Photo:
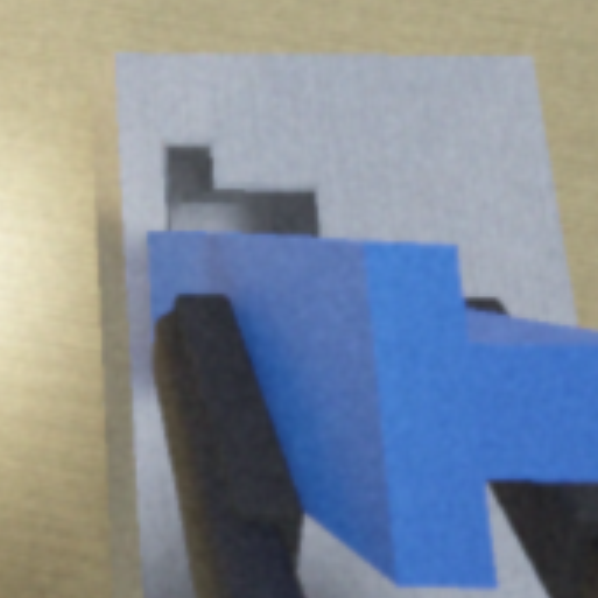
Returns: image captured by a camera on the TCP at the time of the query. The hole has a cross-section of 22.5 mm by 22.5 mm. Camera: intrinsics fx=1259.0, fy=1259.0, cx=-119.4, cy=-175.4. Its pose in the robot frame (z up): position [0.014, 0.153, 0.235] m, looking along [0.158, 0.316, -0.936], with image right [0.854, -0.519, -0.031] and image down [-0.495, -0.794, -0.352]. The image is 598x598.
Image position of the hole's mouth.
[246, 219]
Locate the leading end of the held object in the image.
[229, 313]
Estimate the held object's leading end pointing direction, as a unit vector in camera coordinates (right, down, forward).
[0.04, 0.30, 0.95]
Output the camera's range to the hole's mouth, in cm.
21.0 cm
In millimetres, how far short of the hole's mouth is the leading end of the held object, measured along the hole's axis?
Hard to tell when looking along the axis: about 0 to 22 mm. A look from the side would settle it.
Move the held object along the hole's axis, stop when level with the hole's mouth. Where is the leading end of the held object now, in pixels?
[216, 312]
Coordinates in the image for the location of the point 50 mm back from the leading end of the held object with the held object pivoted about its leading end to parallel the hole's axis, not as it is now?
[336, 318]
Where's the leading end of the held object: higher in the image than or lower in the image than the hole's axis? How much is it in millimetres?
lower, 13 mm
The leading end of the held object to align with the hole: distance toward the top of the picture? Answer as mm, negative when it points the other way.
13
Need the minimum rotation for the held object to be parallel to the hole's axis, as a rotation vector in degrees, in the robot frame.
[-3, 2, 0]
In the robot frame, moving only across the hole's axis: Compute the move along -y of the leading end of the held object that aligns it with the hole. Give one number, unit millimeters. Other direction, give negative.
-8
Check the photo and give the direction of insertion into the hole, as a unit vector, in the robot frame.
[0.00, 0.00, -1.00]
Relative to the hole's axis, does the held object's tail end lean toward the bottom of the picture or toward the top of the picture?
down
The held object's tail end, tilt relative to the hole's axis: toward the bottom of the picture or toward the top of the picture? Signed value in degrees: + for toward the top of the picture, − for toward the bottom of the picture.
-3
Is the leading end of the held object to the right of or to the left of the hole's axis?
left
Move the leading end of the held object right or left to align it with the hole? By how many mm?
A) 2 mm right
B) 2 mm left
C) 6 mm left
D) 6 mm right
D
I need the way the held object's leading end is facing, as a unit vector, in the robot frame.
[0.03, 0.05, -1.00]
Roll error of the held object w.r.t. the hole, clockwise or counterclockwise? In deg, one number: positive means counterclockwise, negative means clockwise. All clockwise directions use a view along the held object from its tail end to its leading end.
0
